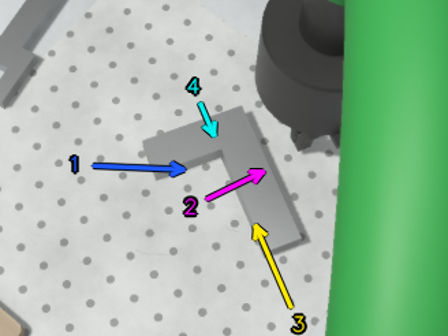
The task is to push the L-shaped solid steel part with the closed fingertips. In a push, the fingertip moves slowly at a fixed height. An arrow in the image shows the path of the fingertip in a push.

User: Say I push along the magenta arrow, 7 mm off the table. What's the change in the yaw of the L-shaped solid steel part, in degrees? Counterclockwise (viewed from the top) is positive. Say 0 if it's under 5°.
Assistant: 14

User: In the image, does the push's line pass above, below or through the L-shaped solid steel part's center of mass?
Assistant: Below it

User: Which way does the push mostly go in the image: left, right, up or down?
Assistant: right

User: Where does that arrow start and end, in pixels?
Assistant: From (207, 198) to (262, 172)
